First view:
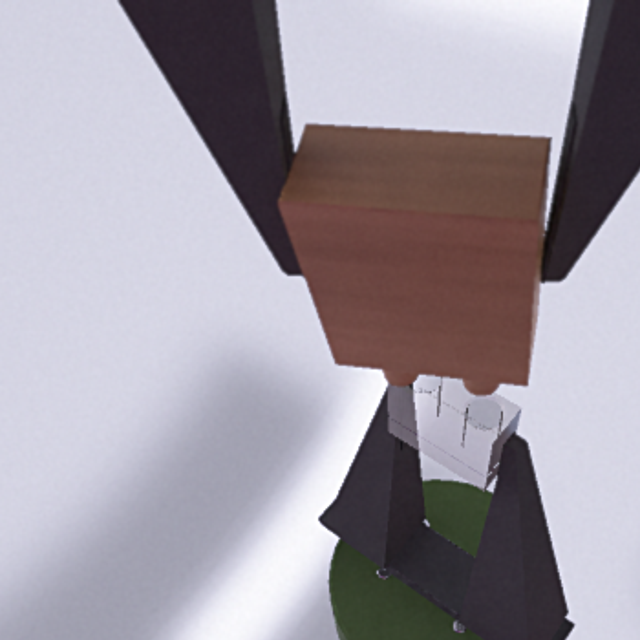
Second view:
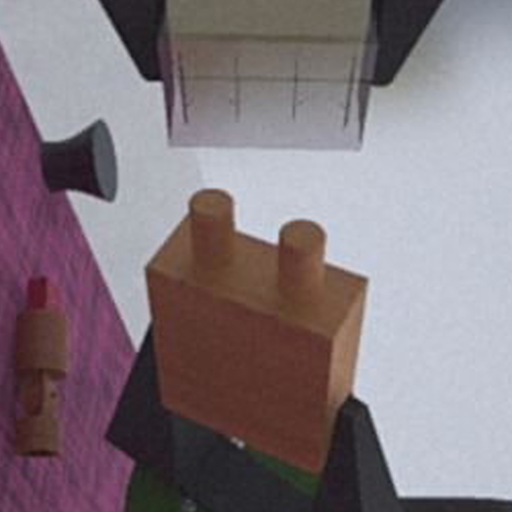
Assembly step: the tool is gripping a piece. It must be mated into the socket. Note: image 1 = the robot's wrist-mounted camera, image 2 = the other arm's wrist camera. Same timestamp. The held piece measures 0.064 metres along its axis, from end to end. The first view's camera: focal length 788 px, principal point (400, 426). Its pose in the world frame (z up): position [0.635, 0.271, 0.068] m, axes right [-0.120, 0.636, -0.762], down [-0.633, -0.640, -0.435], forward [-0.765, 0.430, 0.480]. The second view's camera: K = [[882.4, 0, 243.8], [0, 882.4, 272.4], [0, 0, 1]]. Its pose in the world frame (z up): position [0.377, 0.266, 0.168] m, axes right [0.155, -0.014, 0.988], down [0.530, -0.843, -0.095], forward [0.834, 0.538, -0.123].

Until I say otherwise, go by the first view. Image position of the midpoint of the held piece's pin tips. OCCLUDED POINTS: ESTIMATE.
(441, 376)
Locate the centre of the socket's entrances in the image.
(453, 394)
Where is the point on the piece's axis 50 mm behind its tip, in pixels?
(422, 227)
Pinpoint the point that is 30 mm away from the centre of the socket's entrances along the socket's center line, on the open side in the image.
(460, 312)
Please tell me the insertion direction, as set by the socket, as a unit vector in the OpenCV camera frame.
[0.00, 0.56, 0.83]
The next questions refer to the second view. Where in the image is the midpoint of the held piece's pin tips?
(256, 217)
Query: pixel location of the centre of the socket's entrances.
(265, 119)
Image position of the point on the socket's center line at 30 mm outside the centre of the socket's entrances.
(262, 223)
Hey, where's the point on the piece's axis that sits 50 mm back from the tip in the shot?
(255, 378)
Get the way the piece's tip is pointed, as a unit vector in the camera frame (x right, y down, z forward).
[-0.01, -0.67, -0.74]
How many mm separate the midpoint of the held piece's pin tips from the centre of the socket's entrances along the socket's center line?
17 mm
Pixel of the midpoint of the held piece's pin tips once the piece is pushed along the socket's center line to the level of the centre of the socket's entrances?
(256, 156)
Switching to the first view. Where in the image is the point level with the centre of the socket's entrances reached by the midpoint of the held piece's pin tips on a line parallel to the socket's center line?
(438, 418)
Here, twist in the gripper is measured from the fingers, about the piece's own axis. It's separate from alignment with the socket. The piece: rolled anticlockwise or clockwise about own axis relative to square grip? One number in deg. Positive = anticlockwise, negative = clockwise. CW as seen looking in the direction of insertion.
-9
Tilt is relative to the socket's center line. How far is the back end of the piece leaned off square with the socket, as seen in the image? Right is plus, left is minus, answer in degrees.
-5°
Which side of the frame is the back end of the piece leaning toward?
Left
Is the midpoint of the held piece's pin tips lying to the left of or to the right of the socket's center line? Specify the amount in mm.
Left, 3 mm
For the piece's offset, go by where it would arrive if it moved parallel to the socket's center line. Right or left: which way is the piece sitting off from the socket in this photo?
left
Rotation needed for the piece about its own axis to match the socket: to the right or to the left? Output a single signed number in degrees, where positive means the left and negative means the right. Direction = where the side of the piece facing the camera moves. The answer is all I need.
+25
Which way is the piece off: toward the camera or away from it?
Toward the camera, 8 mm.
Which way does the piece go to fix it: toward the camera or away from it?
Away from the camera, 8 mm.
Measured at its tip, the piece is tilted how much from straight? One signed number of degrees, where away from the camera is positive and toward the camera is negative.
+8°
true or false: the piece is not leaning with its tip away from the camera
false
